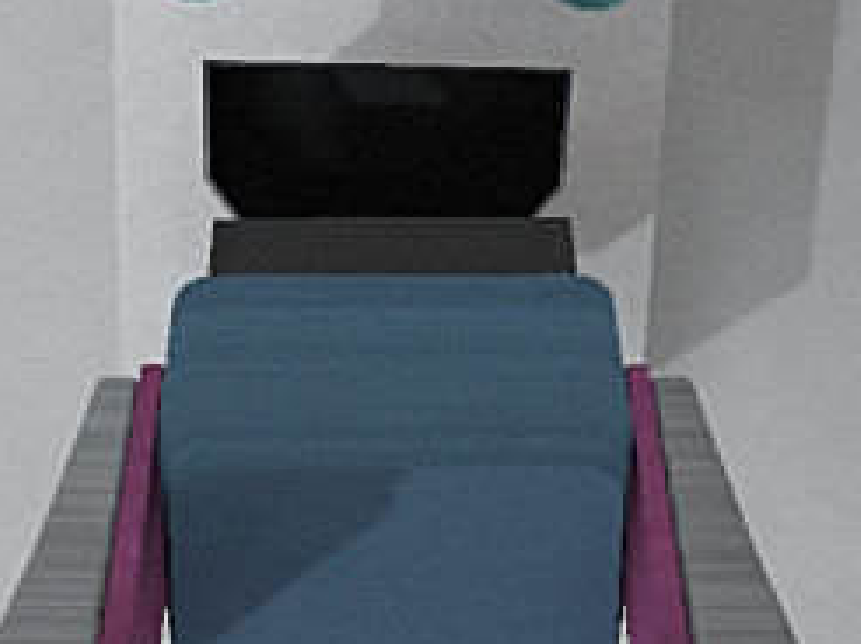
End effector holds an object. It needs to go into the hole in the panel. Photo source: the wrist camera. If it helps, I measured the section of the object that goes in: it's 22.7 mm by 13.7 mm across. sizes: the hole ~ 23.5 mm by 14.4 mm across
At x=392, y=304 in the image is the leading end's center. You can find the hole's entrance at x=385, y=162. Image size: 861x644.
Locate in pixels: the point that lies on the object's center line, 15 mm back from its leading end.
x=394, y=453
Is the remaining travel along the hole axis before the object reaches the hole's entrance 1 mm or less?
no
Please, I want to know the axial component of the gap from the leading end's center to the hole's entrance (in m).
0.0083
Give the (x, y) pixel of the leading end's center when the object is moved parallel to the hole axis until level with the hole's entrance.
x=392, y=231
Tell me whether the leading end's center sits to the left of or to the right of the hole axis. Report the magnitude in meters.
0.0005 m right
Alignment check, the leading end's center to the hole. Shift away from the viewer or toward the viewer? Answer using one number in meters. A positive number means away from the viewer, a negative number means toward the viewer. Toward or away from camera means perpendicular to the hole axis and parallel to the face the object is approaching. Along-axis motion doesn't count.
-0.0055
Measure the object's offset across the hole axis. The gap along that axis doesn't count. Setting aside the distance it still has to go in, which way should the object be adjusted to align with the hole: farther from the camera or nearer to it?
Nearer
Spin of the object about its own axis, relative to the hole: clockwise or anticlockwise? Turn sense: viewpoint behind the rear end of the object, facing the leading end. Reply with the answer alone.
anticlockwise
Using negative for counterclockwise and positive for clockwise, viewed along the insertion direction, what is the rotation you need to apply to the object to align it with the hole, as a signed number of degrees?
+2°
